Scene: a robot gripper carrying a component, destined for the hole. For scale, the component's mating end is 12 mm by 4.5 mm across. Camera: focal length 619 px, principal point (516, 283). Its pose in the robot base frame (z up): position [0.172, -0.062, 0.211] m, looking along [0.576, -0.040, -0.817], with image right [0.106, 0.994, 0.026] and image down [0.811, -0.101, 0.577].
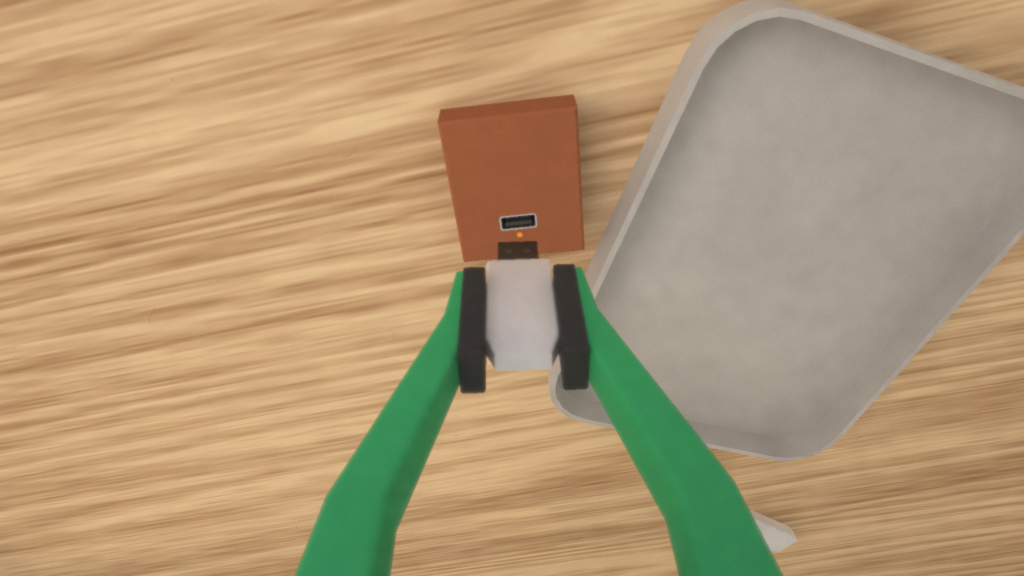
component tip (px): (517, 247)
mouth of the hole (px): (518, 222)
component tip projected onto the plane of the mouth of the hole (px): (514, 193)
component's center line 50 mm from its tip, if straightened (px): (523, 357)
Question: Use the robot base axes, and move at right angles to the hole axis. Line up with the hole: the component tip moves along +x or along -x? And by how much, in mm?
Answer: +x, 11.7 mm
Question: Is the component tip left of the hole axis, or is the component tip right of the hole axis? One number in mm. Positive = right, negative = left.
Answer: -0.7
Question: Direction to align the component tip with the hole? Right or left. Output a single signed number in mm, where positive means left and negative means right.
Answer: -0.7
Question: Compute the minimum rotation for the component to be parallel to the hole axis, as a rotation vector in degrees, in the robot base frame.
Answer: [0, 0, 0]
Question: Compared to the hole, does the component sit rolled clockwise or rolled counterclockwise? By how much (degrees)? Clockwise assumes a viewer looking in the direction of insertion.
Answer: clockwise, 5°
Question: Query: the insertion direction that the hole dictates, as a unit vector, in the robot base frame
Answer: [0.00, 0.00, -1.00]
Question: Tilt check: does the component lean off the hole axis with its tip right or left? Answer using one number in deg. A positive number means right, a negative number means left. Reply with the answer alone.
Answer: 0
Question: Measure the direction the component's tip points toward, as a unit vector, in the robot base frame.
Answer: [0.00, 0.00, -1.00]
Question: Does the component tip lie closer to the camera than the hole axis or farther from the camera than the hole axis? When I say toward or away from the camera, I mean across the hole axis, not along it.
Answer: closer
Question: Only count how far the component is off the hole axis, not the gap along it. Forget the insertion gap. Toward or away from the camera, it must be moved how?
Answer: Away from the camera
